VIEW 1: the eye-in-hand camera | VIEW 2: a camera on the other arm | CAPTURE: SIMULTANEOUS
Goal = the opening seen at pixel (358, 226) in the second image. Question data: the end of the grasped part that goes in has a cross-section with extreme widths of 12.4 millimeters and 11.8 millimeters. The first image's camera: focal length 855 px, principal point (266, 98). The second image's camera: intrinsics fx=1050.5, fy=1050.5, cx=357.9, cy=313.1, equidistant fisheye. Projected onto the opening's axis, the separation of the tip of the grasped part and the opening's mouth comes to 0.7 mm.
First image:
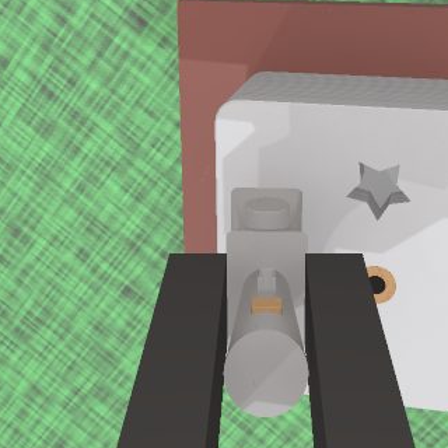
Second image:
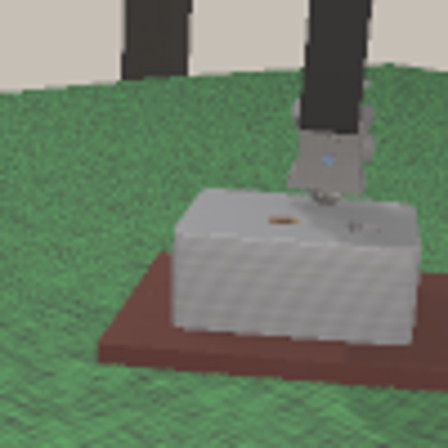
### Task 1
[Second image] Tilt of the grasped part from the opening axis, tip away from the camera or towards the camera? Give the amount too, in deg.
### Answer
Away, 12 deg
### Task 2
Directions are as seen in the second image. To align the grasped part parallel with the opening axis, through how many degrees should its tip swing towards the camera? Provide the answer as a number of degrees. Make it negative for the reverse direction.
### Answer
+12
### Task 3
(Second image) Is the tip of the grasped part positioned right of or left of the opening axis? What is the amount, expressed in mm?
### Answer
Left, 10.2 mm
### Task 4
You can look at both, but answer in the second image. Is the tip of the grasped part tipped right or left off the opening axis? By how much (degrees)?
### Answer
Left, 1 deg
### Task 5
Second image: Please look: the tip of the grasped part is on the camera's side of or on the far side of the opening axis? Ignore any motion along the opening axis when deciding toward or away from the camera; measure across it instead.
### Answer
Far side
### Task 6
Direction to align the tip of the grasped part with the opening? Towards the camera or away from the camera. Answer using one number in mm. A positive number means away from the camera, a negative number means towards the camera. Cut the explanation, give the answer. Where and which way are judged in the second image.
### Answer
-22.9
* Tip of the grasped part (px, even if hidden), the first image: (266, 230)
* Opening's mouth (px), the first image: (378, 189)
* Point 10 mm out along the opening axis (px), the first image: (374, 207)
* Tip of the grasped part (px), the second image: (324, 202)
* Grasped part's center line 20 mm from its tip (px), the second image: (330, 140)
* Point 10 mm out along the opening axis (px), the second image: (361, 191)
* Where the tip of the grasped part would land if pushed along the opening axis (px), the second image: (324, 204)
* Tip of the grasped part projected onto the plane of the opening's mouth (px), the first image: (266, 229)
